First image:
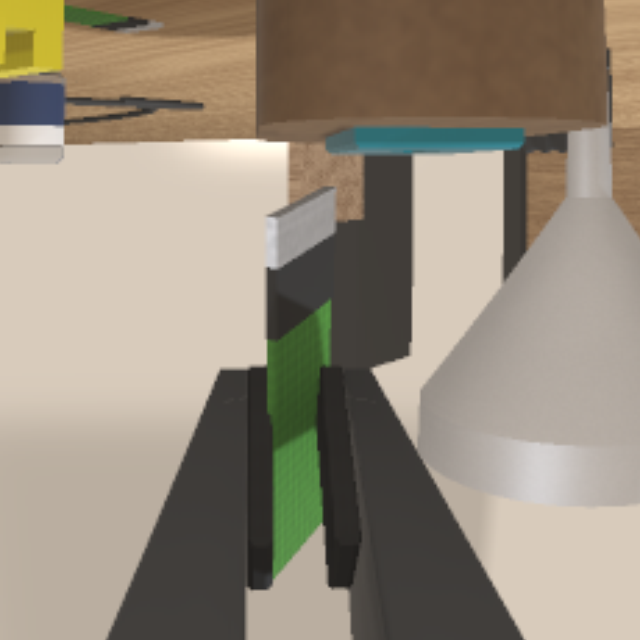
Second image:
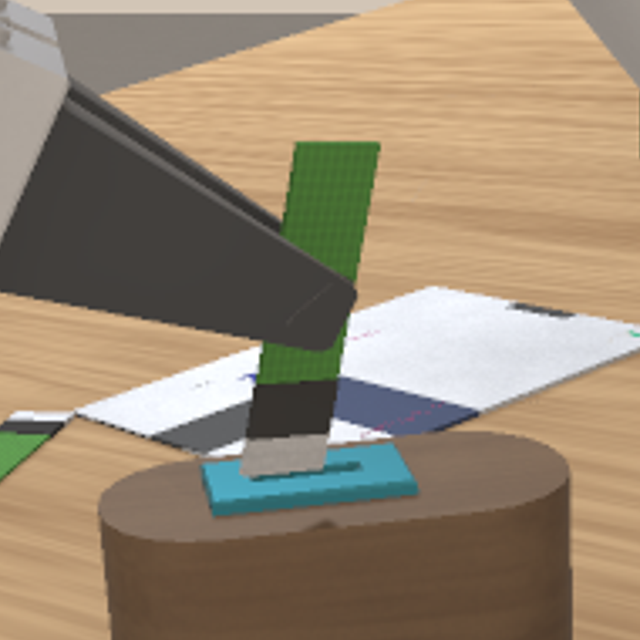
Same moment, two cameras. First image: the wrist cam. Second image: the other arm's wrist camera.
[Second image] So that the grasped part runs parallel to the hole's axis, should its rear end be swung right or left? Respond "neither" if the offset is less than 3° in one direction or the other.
Left
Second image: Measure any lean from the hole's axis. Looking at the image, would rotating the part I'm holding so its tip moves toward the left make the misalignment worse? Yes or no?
Yes
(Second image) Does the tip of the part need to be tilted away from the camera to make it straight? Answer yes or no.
yes
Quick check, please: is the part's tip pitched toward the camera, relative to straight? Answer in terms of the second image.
Yes
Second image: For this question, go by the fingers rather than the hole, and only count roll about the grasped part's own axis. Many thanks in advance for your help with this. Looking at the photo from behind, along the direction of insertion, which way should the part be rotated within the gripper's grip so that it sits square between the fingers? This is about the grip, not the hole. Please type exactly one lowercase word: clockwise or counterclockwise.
clockwise
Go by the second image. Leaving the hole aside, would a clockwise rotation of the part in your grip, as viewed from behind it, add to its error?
No
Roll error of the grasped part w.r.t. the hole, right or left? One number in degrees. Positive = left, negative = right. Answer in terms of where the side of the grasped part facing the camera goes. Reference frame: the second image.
-30.1
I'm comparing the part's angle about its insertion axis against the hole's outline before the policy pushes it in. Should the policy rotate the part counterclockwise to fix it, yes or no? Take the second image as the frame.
No.
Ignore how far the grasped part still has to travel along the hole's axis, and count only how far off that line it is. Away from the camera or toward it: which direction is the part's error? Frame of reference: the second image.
Toward the camera.
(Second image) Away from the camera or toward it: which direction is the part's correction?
Away from the camera.
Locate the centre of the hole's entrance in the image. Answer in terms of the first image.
(411, 151)
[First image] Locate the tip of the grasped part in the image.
(303, 200)
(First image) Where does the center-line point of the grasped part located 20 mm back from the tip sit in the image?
(299, 420)
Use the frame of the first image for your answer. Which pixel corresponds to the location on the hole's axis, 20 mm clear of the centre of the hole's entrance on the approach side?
(407, 383)
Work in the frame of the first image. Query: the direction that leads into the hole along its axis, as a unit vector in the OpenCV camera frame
[0.00, -1.00, 0.03]
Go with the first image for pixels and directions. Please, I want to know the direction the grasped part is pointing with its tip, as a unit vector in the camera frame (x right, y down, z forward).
[0.00, -0.98, -0.19]
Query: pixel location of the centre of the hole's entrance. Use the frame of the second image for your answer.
(305, 471)
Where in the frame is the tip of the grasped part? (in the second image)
(281, 471)
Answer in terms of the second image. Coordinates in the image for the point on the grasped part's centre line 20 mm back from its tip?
(313, 286)
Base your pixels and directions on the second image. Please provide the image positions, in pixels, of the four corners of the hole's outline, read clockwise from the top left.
(250, 473), (357, 462), (360, 469), (253, 481)
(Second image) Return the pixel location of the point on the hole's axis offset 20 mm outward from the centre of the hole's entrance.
(294, 296)
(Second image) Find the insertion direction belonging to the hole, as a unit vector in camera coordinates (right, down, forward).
[0.13, 0.93, 0.36]
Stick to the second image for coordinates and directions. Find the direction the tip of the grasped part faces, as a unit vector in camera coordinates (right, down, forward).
[-0.10, 0.93, 0.35]
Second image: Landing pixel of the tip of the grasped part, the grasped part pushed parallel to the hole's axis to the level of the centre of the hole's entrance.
(284, 506)
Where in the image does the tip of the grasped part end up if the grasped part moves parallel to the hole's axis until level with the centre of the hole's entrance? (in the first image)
(303, 150)
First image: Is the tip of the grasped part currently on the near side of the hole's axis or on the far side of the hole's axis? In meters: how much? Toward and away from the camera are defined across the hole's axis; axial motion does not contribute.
Near side, 0.0049 m
